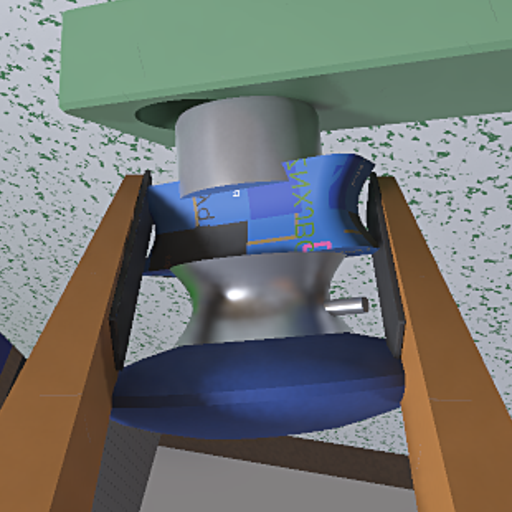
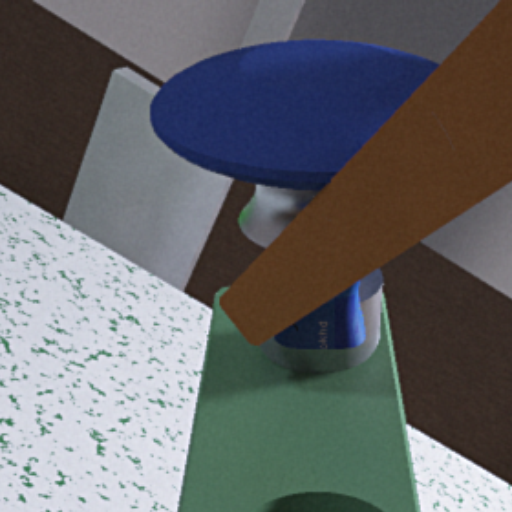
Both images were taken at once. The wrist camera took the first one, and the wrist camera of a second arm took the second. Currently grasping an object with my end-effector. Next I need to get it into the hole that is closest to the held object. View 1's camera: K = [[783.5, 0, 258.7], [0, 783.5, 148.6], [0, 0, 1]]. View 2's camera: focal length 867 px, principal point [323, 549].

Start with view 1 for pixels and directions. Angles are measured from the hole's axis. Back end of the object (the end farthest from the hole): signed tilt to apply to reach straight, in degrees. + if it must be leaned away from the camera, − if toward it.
3°
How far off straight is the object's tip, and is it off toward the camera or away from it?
3°, away from the camera
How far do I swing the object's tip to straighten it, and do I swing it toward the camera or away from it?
3°, toward the camera
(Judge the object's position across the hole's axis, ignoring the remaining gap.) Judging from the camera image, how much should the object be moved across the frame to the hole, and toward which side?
7.2 mm toward the left
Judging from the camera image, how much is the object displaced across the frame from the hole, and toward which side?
7.2 mm toward the right
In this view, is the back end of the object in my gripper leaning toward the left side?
No
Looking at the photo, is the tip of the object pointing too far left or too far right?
It's pointing too far left.
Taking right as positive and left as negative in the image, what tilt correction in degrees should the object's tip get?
4°
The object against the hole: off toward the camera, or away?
toward the camera
